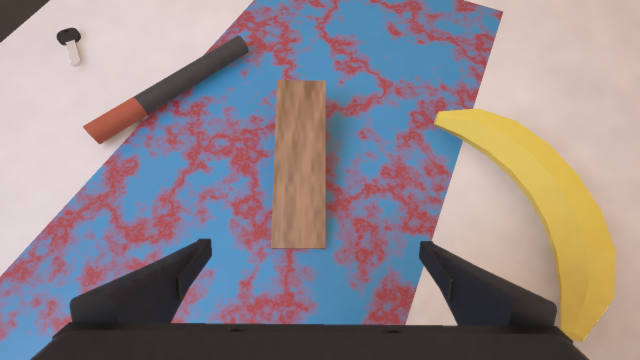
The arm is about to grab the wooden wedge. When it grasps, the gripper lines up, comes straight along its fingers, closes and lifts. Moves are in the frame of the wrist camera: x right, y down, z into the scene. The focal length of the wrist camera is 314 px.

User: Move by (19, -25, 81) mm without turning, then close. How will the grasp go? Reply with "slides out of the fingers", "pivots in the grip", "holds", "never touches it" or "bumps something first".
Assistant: bumps something first

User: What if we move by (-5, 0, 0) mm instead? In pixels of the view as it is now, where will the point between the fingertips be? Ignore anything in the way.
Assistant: (303, 248)

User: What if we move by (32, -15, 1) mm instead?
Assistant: (389, 213)
